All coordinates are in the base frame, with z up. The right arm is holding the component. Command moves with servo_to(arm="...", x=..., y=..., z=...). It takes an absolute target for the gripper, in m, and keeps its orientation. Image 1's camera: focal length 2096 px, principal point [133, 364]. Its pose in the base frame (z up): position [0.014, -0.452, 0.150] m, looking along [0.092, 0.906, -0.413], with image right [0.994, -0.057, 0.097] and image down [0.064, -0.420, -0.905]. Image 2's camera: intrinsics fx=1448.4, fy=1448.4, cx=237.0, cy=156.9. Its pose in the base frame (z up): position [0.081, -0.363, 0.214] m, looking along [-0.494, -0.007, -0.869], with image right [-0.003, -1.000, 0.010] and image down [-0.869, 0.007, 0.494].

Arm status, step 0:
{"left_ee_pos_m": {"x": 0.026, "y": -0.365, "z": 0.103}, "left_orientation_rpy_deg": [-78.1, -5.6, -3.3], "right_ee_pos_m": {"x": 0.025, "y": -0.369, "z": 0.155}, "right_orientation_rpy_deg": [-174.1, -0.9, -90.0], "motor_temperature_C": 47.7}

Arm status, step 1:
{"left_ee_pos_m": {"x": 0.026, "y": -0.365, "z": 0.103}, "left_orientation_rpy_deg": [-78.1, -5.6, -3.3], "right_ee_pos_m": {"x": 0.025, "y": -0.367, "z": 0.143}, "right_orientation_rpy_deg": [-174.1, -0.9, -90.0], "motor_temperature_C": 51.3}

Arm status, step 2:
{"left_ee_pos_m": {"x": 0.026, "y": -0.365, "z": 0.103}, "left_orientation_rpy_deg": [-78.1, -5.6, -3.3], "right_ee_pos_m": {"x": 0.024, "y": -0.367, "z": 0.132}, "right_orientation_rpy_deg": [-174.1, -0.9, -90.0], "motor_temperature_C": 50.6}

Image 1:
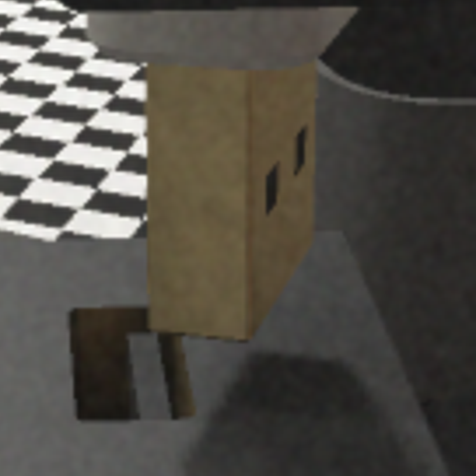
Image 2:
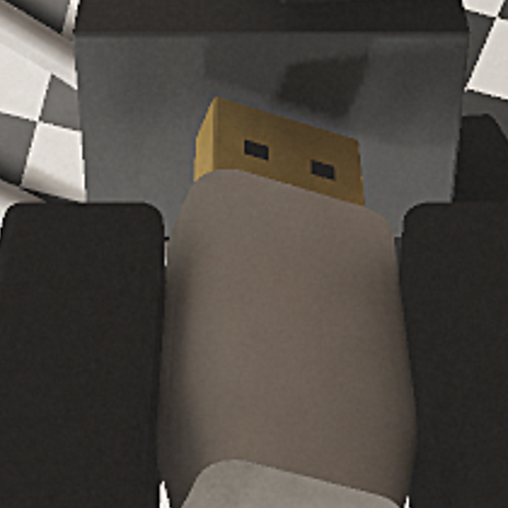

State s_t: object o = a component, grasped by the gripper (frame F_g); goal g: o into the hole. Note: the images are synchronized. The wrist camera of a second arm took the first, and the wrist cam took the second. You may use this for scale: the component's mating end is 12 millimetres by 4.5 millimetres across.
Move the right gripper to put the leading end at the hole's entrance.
servo_to(arm="right", x=0.020, y=-0.367, z=0.128)
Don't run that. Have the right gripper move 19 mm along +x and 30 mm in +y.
servo_to(arm="right", x=0.043, y=-0.337, z=0.132)
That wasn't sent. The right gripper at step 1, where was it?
{"x": 0.025, "y": -0.367, "z": 0.143}
